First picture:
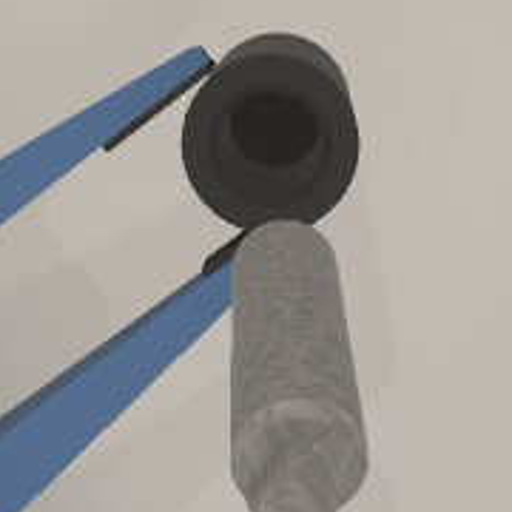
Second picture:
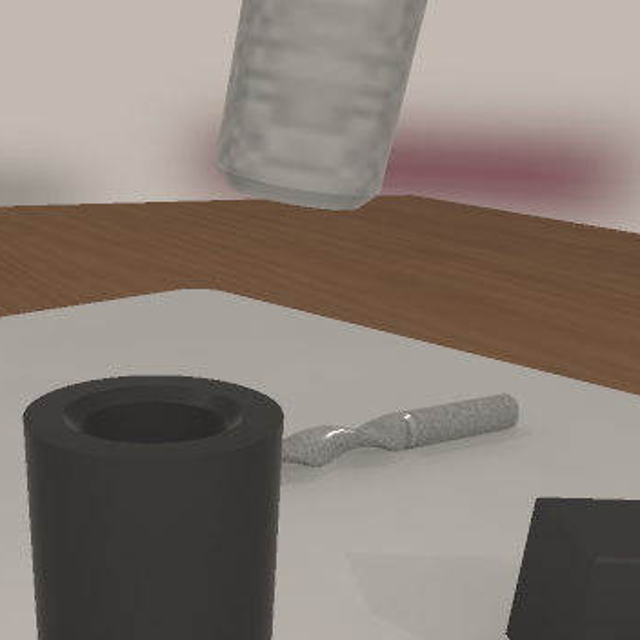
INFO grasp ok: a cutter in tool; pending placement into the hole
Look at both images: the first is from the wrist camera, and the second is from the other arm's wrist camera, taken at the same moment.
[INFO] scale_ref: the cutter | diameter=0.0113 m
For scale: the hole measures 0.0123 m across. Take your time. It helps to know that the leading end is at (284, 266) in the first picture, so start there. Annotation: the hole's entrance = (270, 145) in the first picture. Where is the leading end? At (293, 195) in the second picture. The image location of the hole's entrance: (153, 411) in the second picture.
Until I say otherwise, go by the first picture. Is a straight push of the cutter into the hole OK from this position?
Not yet. Tilt the cutter's tail end 3° to the left and 9° toward the top of the picture, pivoting on its leading end. Shift the cutter 1.9 mm to the left and 10.7 mm toward the top of the picture. Then push it straight in.
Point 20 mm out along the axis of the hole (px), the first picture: (265, 171)
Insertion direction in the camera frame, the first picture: [0.00, -0.32, 0.95]
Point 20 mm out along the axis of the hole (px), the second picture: (151, 148)
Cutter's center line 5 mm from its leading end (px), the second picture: (309, 117)
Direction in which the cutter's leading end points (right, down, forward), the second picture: [-0.14, 0.88, 0.45]
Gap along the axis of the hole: 17.2 mm
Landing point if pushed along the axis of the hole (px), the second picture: (280, 431)
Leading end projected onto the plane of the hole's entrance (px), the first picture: (287, 235)

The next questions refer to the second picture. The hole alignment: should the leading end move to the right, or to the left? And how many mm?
10.0 mm left

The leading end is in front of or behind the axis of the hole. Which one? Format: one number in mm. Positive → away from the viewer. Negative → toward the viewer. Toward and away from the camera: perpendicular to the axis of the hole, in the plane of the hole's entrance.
-4.1
